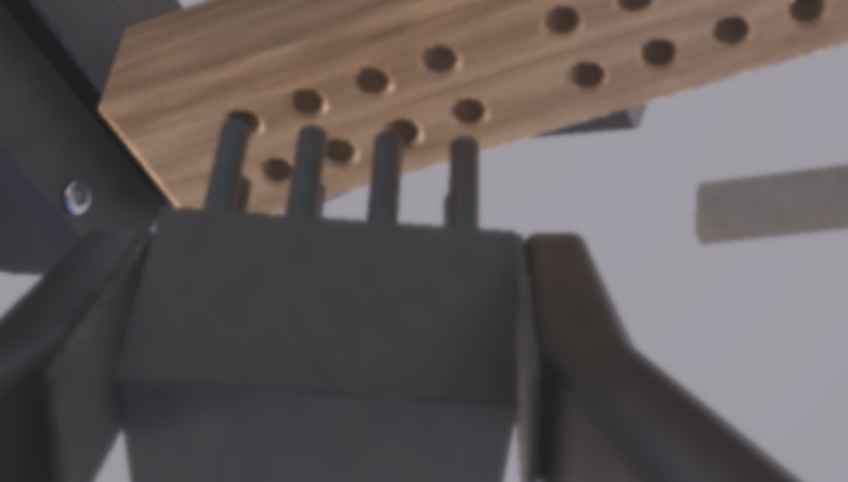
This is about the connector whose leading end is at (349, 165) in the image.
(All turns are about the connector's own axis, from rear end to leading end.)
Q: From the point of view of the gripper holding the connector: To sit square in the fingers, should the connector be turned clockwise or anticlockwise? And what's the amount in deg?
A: Anticlockwise, 5 degrees
